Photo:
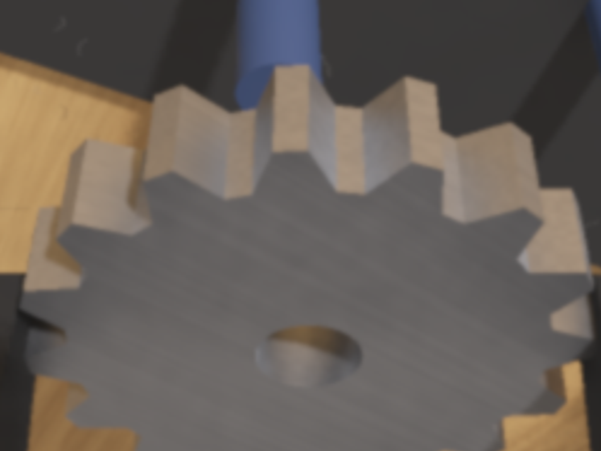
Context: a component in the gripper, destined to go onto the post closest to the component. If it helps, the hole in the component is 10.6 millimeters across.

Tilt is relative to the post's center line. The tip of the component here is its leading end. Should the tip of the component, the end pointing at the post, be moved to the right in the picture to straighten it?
No

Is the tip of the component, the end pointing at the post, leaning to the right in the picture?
Yes

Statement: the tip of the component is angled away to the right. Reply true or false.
true

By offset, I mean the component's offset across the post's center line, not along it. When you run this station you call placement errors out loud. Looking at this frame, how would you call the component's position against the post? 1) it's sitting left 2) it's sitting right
2

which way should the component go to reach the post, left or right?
left

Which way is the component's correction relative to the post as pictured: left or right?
Left

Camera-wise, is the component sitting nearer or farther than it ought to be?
nearer

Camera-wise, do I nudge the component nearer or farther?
farther

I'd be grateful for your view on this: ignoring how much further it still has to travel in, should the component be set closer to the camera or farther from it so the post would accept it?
farther

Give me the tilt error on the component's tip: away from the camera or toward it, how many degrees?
Away from the camera, 4°

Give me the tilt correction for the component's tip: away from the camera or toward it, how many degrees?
Toward the camera, 4°

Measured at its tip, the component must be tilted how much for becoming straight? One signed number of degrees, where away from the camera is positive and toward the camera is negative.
-4°
